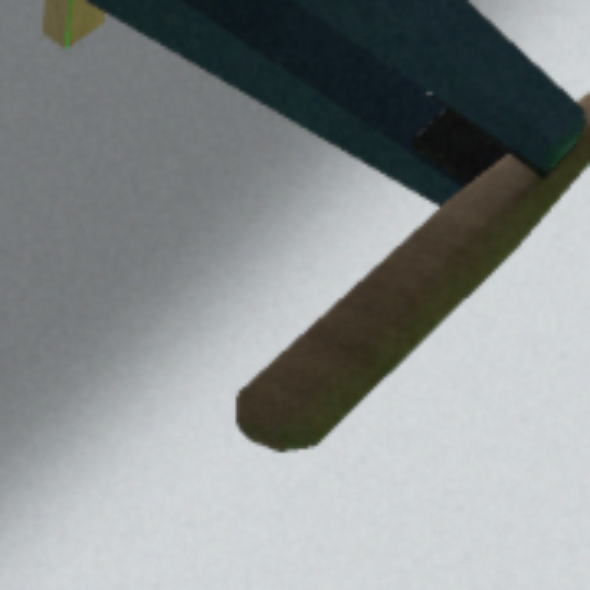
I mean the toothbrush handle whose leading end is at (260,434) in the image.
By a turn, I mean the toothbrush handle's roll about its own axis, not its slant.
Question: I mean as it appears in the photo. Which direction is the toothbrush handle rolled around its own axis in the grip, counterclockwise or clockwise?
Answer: Counterclockwise
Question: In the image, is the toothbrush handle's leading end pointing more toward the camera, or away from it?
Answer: Toward
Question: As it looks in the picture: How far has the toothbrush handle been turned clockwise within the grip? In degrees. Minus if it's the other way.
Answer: -30
